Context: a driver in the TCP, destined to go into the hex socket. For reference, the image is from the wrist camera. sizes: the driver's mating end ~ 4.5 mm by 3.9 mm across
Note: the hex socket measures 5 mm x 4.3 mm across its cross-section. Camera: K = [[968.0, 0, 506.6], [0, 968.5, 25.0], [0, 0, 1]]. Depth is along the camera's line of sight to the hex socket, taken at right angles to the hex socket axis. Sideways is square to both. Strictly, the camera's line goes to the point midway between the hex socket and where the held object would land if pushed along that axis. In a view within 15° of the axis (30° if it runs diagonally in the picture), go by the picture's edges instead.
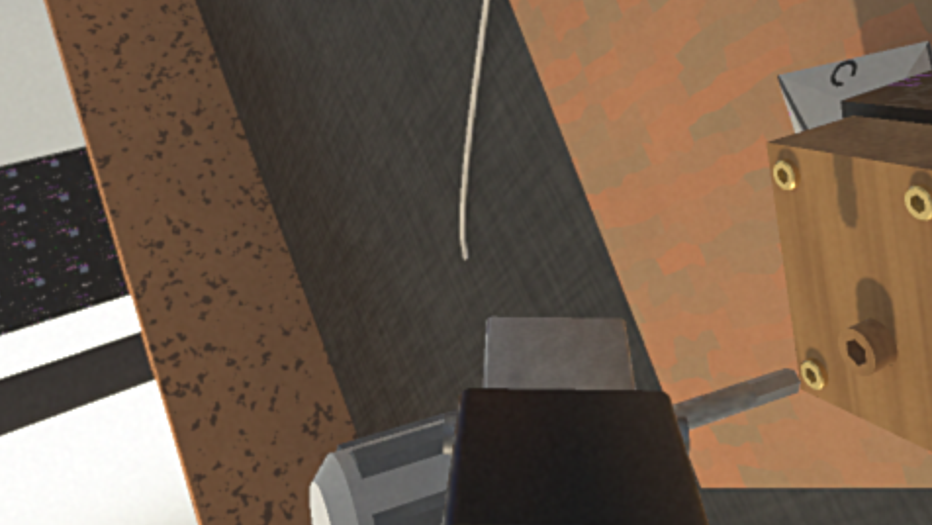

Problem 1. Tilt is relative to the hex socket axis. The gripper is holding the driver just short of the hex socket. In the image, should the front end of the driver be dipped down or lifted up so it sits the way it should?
up

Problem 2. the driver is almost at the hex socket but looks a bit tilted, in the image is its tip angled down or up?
its tip is angled down.

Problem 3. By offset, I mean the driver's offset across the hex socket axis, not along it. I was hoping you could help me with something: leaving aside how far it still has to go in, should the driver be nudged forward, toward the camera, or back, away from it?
forward

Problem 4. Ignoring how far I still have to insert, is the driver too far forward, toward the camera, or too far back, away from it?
It's too far back.
